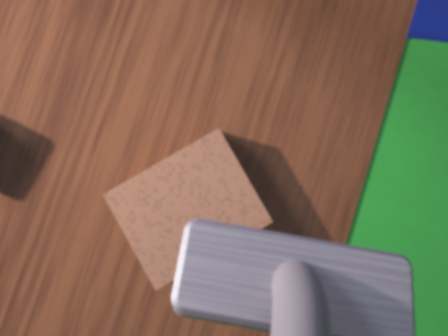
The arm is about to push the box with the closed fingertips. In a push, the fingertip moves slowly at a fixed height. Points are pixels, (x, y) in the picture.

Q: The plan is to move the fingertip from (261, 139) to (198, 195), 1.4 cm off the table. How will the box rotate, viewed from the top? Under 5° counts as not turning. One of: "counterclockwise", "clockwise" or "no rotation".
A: no rotation
